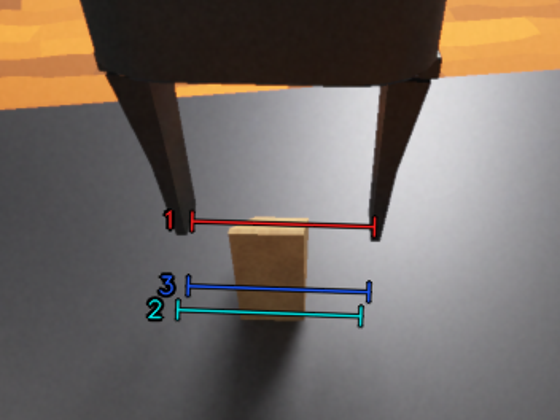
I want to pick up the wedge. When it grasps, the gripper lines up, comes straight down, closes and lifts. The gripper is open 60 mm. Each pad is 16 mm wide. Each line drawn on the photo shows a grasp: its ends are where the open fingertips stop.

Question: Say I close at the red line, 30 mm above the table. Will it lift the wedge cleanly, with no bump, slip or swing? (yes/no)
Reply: yes
